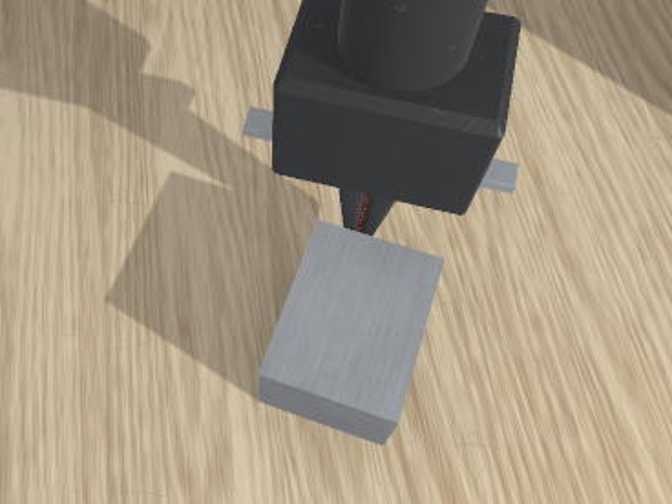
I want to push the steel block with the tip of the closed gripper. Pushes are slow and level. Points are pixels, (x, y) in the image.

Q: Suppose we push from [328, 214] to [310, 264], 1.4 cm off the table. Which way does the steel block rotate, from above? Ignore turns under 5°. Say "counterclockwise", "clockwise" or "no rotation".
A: counterclockwise
